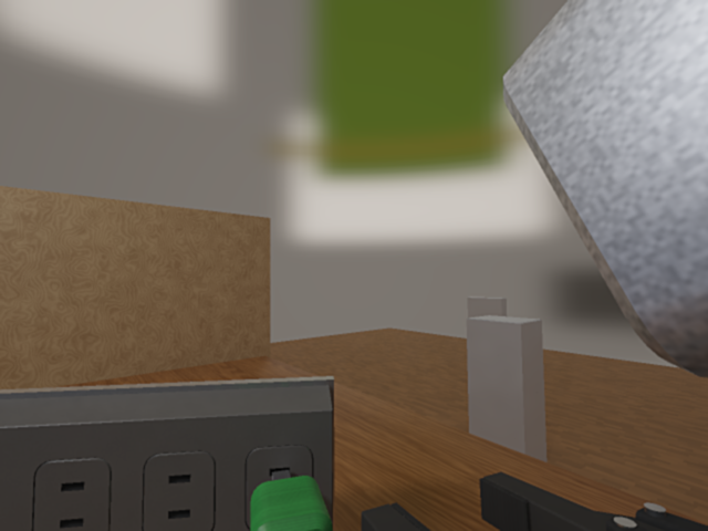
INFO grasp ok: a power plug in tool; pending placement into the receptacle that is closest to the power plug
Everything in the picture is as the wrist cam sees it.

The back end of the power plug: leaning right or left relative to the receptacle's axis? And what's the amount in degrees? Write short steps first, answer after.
Tip at [280, 490]
20 mm back along its center line: [285, 521]
If it were straight, that would be at [274, 527]
The difference has a component of 9.7 px right
At about 3.13 px/mm, that's 9.7 / 3.13 = 3.1 mm
Its back end leans asin(3.1 / 20) = 9° that way, so its tip points left
Answer: 9° right
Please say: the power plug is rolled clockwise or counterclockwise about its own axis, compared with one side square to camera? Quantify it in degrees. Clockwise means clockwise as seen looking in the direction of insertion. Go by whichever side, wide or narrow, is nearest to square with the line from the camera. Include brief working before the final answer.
Across its tip, its midline runs from [271, 492] to [288, 489]
Square to the camera, that would run from [271, 493] to [288, 487]
So it's rolled about 9° clockwise
Answer: 9° clockwise
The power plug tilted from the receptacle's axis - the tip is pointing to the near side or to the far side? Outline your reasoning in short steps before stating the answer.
Tip at [280, 490]
20 mm back along its center line: [285, 521]
If it were straight, that would be at [274, 527]
The difference has a component of 6.1 px to the near side
At about 3.26 px/mm, that's 6.1 / 3.26 = 1.9 mm
Its back end leans asin(1.9 / 20) = 5° that way, so its tip points to the far side
Answer: Far side
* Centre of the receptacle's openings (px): [279, 488]
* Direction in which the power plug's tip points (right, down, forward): [-0.28, 0.12, 0.95]
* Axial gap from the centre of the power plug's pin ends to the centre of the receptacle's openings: 1.9 mm
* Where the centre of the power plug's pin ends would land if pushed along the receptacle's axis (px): [280, 487]
